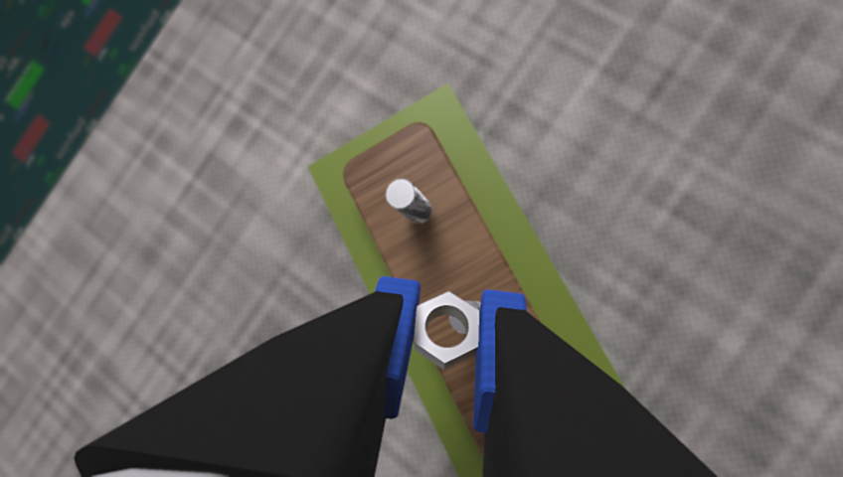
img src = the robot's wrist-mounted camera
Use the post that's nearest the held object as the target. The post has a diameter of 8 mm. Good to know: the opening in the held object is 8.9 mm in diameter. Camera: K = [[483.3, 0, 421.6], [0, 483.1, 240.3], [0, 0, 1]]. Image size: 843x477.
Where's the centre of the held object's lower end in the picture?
(445, 335)

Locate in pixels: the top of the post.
(465, 317)

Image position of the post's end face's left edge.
(449, 317)

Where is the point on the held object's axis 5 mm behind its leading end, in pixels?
(446, 328)

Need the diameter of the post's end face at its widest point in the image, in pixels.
33 px

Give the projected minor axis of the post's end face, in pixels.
32 px

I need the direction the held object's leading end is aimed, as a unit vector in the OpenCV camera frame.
[0.01, 0.45, 0.89]

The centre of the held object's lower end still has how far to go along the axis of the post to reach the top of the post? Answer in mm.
Hard to tell from nearly end-on: roughly 2 to 15 mm. A side view would settle it.

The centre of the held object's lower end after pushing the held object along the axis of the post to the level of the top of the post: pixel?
(453, 331)

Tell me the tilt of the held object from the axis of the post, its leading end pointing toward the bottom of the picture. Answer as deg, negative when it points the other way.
19

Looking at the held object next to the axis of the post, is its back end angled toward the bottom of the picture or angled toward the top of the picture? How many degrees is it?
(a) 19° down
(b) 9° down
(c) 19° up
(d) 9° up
c

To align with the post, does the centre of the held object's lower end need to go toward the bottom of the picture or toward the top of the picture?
Up

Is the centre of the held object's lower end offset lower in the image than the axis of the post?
Yes

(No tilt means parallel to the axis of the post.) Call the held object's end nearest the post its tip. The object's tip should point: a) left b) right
b

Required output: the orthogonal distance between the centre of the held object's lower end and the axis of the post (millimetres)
4.5 mm
